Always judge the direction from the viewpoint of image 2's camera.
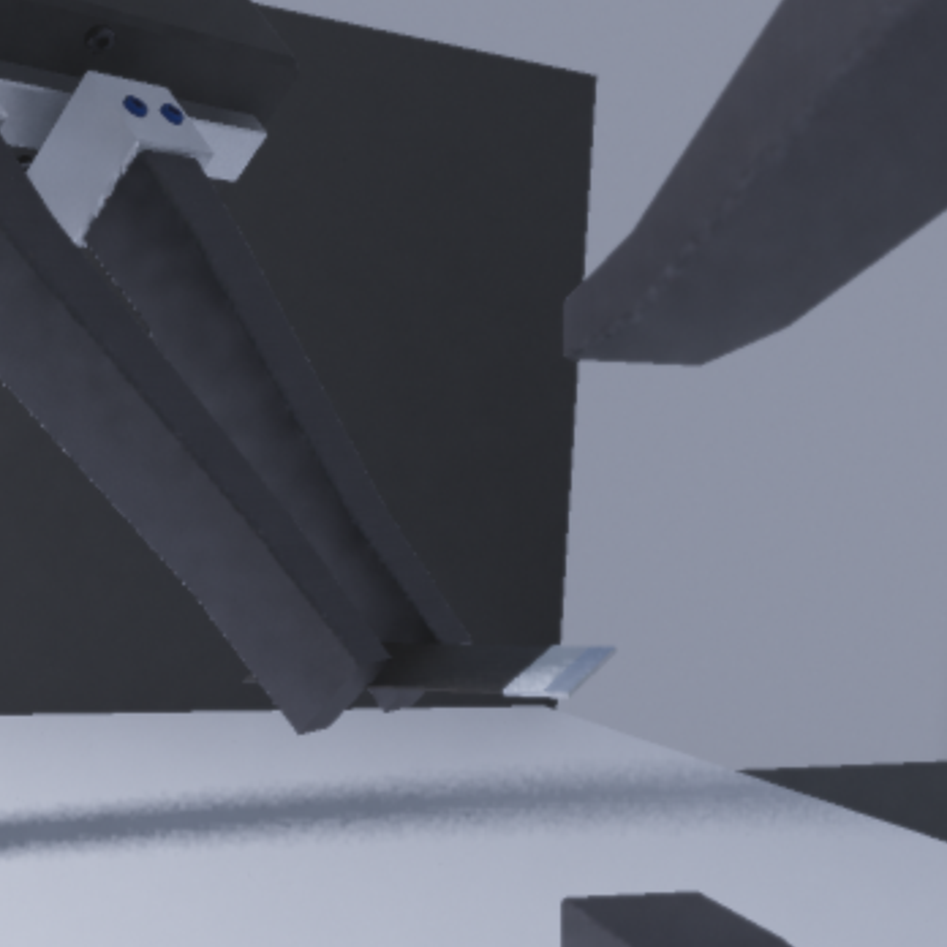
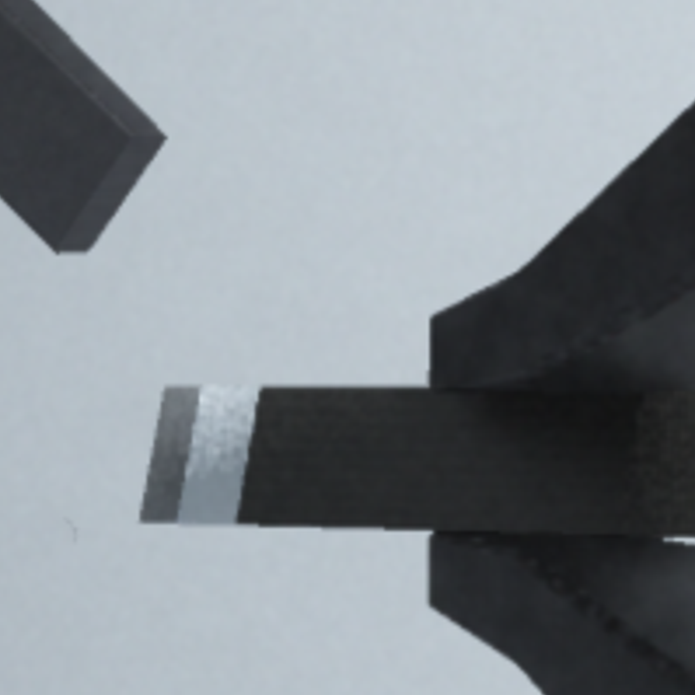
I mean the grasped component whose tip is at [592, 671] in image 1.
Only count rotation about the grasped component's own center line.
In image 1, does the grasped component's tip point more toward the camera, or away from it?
Toward
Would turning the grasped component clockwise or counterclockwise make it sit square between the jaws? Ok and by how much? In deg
19 deg counterclockwise
